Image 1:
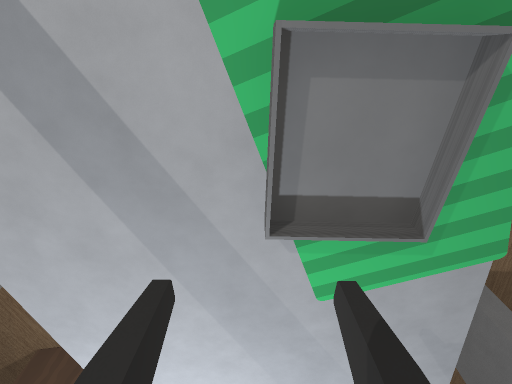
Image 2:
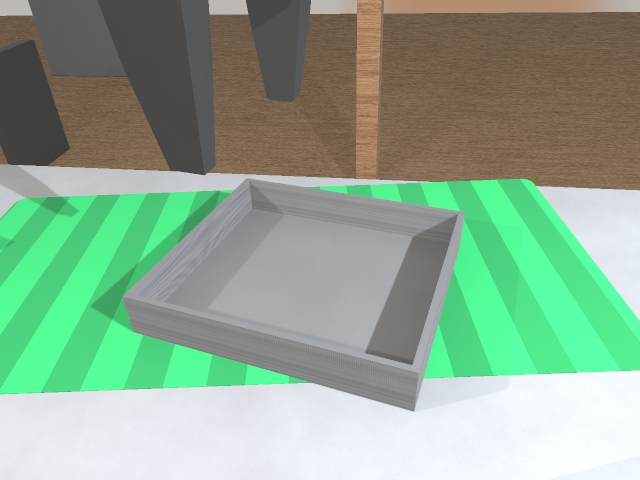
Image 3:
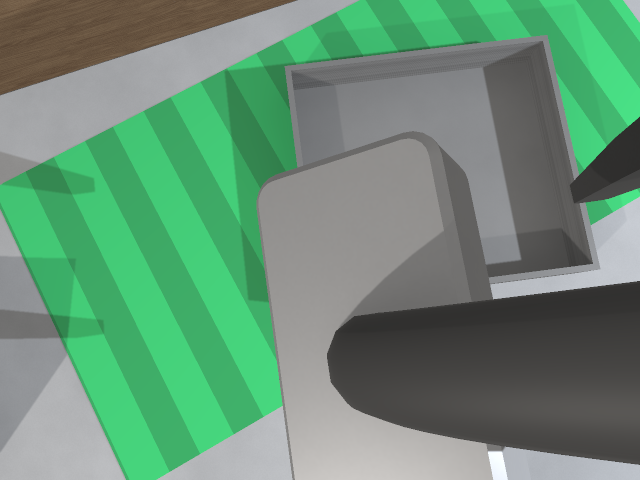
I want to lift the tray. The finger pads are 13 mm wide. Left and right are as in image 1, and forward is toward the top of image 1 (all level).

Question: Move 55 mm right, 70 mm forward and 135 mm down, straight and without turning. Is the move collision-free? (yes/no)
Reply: no
